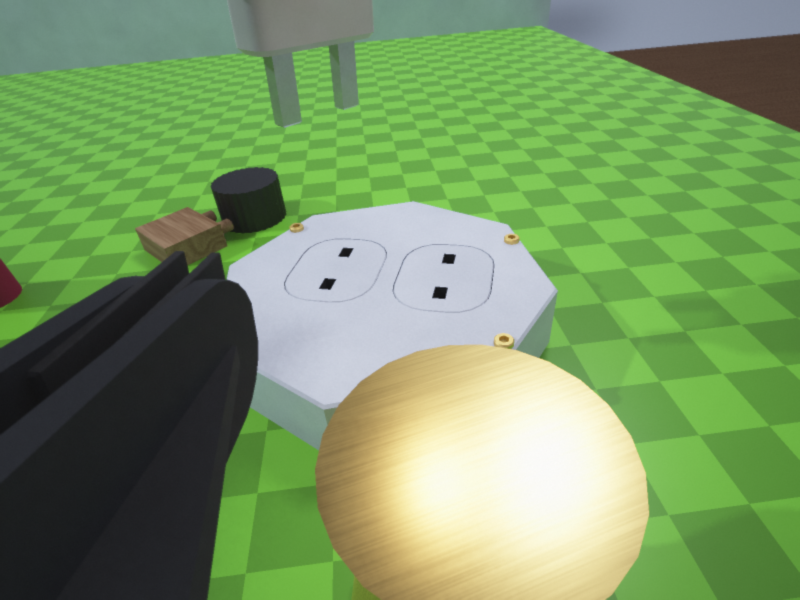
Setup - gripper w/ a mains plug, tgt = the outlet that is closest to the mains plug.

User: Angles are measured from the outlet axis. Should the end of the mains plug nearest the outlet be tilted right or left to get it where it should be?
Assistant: right

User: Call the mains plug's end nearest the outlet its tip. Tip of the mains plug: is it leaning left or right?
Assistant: Left.

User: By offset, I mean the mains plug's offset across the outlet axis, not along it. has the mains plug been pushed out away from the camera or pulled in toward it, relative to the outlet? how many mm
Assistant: pulled in toward the camera, 10.4 mm

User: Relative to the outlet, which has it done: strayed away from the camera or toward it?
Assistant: toward

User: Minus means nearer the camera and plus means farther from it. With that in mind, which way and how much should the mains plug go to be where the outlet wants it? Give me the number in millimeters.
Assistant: +10.4 mm

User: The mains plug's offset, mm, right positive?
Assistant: 2.5 mm

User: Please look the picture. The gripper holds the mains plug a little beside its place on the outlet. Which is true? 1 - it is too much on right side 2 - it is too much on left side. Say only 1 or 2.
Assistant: 1
